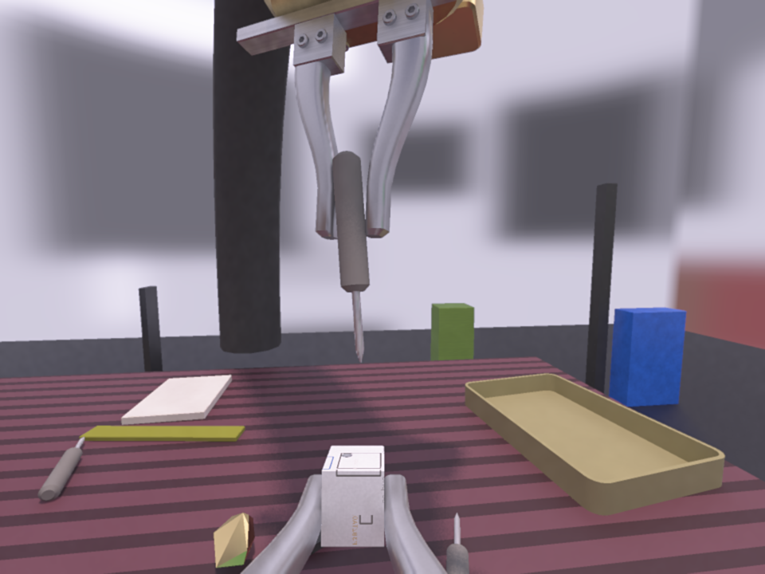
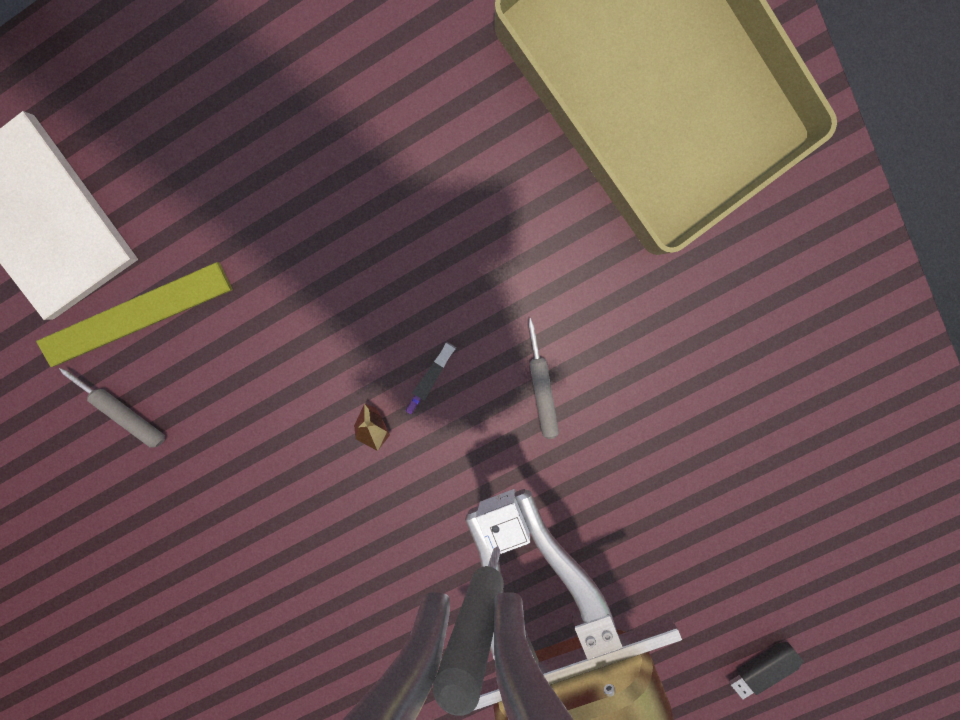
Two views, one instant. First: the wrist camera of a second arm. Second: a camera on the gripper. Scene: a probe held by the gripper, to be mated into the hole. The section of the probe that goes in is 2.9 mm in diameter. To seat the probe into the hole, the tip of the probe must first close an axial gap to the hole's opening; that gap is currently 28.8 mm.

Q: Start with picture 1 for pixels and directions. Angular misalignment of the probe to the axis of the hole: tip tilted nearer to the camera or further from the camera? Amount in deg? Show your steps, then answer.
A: If it were straight, the probe would be seen about 82° from end-on
It's seen about 83° from end-on
Its rear end leans 83 - 82 = 1° further from the camera, so its tip points nearer to the camera
Answer: nearer, 1°

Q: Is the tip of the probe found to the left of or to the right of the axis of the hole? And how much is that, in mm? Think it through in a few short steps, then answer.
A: Tip at (360,362), hole at (347,455)
Gap along the axis ≈ 28.8 mm
Pushed straight in, it lands at (360,450)
Its miss has a component of 13.3 px to the right
Scale that way ≈ 3.07 px/mm
Offset = 13.3 / 3.07 = 4.3 mm
Answer: right, 4.3 mm

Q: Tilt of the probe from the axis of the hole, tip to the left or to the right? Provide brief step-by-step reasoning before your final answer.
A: Tip at (360,362)
50 mm back along its center line: (350,218)
If it were straight, that would be at (361,217)
The difference has a component of 10.7 px to the left
At about 2.87 px/mm, that's 10.7 / 2.87 = 3.7 mm
Its rear end leans asin(3.7 / 50) = 4° that way, so its tip points to the right
Answer: right

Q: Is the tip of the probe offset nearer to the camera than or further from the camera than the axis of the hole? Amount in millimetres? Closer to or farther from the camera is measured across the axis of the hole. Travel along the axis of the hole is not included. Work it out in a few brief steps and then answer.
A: Picture 1: tip at (360,362), hole at (347,455)
Picture 2: tip at (497,546), hole at (495,529)
Let g be the gap along the axis, d the offset away from picture 1's camera, and s the offset to the right in picture 1
s ≈ 4.3 mm
In picture 1 it looks 28.0 mm out along the axis: 0.93 g + 0.37 d - 0.01 s = 28.0
In picture 2 it looks 5.7 mm out along the axis: 0.37 g - 0.77 d - 0.52 s = 5.7
Solving: g = 28.8 mm, d = 3.5 mm
Answer: further, 3.5 mm
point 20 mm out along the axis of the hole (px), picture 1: (347,391)
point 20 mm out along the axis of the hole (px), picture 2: (493,549)
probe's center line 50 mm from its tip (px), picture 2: (474,629)
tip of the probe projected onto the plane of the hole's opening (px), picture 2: (500,517)

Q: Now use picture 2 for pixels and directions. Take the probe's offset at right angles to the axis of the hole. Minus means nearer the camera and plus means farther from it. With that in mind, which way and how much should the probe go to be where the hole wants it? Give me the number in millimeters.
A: +5.3 mm

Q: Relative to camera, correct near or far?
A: Far
